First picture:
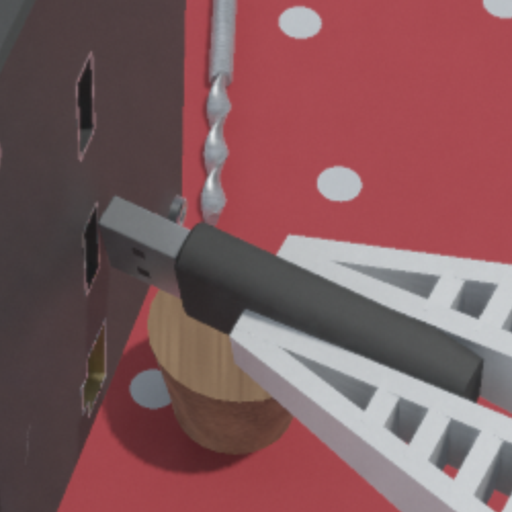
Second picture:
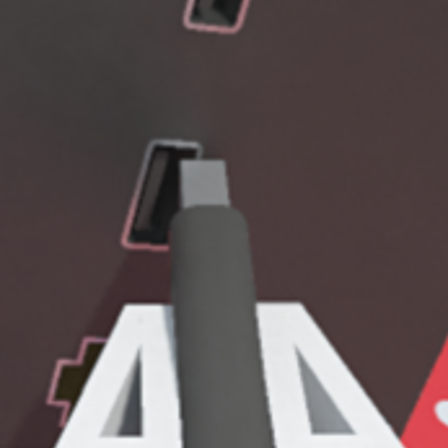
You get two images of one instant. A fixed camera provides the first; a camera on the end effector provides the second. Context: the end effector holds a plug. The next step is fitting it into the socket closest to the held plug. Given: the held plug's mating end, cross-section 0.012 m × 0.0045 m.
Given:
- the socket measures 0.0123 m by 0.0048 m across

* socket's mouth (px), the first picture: [91, 249]
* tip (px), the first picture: [111, 231]
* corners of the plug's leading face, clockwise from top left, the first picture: [114, 194], [126, 238], [109, 266], [96, 222]
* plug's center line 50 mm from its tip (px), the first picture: [455, 391]
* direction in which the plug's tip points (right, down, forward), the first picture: [-0.87, -0.45, 0.20]
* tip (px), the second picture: [200, 209]
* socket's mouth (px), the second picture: [161, 196]
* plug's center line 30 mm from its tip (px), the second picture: [216, 399]
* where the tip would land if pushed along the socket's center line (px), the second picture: [197, 201]
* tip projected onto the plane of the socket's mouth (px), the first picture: [101, 228]

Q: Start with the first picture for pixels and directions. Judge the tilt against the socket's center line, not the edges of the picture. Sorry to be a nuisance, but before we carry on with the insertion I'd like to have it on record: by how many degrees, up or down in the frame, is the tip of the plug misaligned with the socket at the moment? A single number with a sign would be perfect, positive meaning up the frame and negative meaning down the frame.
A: +9°

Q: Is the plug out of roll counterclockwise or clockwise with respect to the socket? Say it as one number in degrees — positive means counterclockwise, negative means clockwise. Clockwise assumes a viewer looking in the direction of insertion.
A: +14

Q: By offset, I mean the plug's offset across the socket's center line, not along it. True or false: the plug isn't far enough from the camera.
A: False

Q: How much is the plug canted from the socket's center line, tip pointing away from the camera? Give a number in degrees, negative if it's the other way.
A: +7

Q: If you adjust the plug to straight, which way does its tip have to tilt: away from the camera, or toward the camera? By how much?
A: Toward the camera, 7 degrees

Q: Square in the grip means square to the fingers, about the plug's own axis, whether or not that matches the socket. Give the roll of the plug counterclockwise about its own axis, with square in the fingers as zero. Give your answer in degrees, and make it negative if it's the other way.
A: 0
